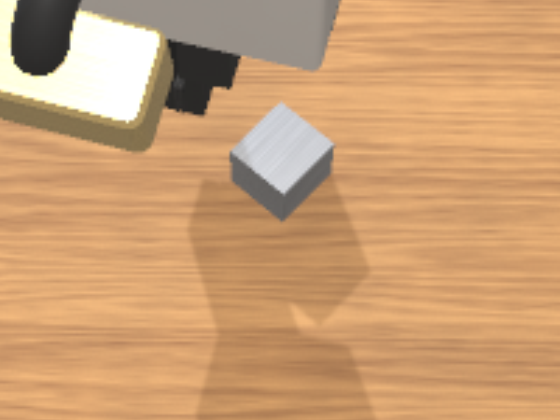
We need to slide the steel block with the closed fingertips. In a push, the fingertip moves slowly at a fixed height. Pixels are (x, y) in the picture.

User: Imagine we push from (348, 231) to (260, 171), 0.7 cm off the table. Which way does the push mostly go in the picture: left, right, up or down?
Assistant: left

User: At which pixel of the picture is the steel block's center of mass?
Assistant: (281, 162)

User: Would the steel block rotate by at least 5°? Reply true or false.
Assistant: true
